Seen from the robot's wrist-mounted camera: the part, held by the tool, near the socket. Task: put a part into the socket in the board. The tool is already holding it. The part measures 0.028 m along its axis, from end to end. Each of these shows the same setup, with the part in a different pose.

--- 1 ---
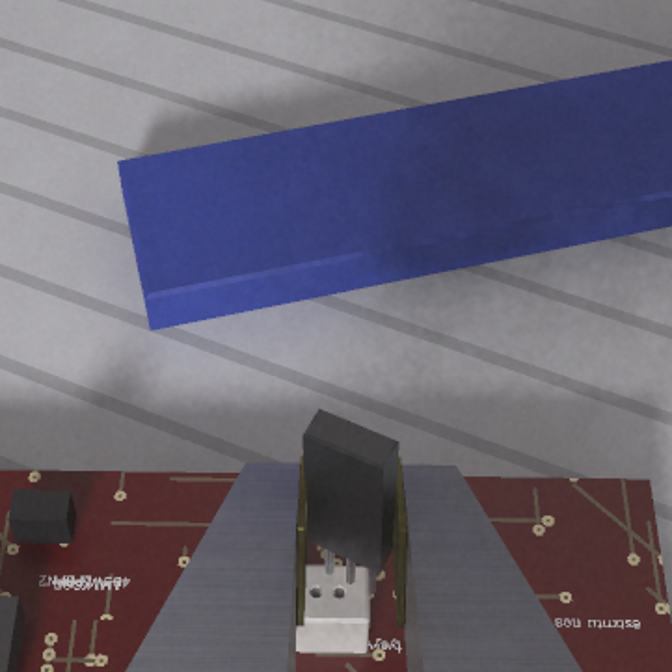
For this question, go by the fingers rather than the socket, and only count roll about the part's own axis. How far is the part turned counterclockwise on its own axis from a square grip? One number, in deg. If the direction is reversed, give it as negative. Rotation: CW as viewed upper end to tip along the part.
-26
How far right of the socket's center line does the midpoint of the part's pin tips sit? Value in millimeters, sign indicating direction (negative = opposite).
3.8
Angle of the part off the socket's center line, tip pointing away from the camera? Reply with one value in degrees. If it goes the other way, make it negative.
-4
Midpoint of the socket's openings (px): (316, 591)

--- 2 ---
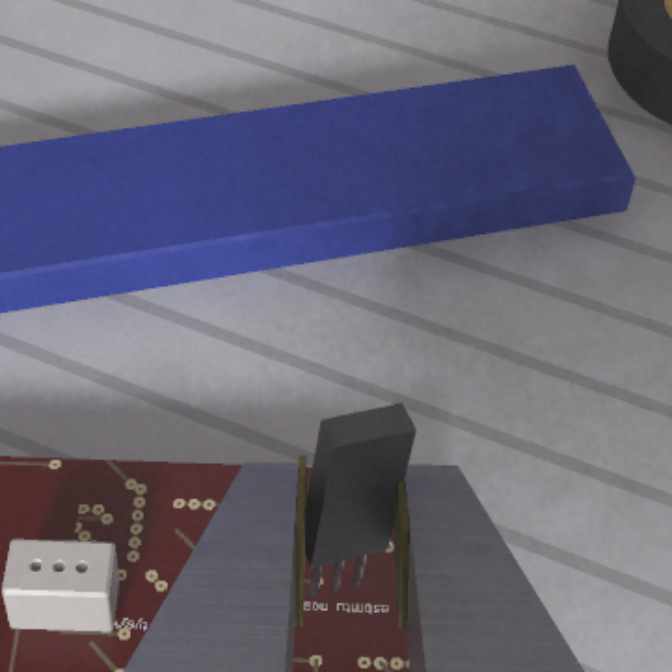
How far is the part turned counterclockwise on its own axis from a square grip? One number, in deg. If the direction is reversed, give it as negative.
21
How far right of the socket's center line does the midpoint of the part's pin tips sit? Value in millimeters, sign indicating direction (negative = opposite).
30.0
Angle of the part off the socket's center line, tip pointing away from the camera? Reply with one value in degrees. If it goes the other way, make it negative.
-6
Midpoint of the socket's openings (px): (58, 566)

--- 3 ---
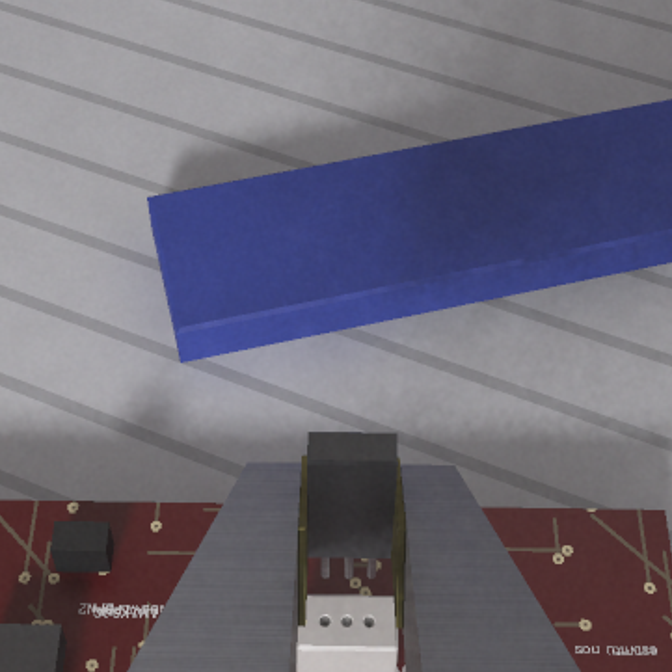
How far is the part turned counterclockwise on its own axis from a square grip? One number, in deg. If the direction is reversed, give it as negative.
0
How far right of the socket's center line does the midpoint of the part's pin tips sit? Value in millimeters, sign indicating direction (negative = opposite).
0.0
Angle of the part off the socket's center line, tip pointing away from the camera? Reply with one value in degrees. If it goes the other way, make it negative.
0
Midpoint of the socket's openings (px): (347, 621)
